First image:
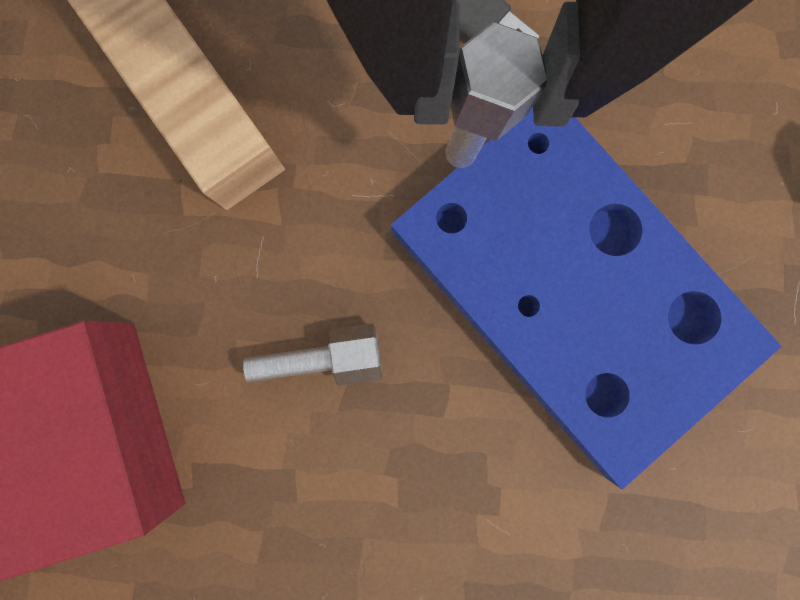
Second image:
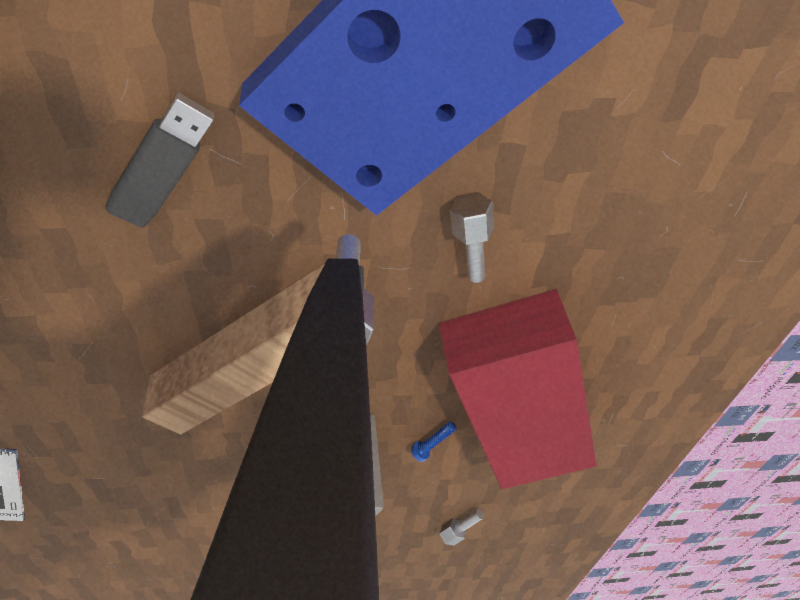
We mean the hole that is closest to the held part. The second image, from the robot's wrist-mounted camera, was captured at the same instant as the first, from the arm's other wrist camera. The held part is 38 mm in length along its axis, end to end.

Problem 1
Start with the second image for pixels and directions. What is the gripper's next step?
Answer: Swing the held part's tail end 5° right and 6° to the far side, pivoting on its tip. Move the held part 8.6 mm right. Then slide it straight in.
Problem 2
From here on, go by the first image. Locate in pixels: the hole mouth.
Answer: (451, 218)
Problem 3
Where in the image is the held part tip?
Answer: (460, 153)
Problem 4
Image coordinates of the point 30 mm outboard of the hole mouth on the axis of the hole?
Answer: (462, 192)
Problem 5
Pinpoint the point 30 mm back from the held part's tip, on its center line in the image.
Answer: (492, 87)
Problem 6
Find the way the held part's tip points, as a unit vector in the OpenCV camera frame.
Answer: [-0.09, 0.15, 0.98]
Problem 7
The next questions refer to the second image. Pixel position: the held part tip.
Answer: (348, 244)
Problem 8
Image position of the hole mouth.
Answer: (369, 175)
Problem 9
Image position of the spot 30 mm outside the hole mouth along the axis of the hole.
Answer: (377, 235)
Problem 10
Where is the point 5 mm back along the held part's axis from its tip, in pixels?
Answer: (347, 254)
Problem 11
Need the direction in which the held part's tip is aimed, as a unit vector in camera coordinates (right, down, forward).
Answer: [-0.02, -0.66, 0.75]
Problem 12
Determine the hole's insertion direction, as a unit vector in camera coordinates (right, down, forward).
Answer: [-0.11, -0.73, 0.68]
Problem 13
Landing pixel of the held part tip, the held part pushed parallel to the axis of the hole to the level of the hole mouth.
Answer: (343, 179)
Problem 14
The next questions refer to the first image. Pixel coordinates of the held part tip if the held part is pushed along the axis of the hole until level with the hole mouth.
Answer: (449, 187)
